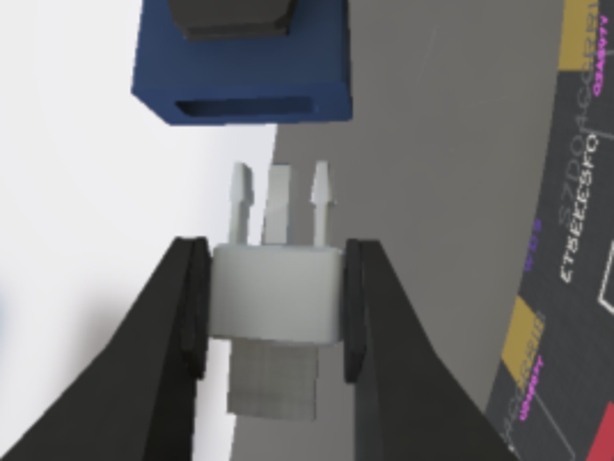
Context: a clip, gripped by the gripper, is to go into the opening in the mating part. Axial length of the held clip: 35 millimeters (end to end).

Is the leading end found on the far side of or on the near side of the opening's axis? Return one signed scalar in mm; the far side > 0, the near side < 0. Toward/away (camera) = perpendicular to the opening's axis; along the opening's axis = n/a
25.8

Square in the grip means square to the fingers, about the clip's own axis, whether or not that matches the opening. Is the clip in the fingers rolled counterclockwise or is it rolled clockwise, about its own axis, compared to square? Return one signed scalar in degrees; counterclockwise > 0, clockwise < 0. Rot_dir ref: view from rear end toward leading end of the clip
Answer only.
11.6

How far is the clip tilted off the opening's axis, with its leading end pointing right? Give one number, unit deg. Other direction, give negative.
1.9

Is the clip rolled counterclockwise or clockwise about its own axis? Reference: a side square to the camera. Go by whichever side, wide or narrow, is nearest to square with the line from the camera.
counterclockwise

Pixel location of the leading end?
[283, 166]

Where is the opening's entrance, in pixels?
[246, 107]

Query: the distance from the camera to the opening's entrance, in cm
9.2 cm

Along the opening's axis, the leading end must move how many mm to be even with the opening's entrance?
3.4 mm

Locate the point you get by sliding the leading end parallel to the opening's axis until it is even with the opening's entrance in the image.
[283, 149]
